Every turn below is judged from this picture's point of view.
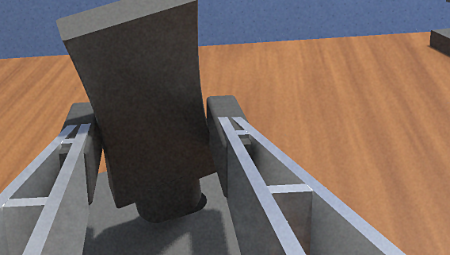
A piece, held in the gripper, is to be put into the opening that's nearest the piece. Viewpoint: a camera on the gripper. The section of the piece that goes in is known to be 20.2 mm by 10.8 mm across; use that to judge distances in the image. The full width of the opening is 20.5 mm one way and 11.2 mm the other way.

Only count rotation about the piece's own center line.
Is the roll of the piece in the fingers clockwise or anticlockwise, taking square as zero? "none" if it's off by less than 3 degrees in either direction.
Anticlockwise
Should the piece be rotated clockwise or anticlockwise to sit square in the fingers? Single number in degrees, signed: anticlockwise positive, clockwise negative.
-16
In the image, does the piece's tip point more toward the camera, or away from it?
Away
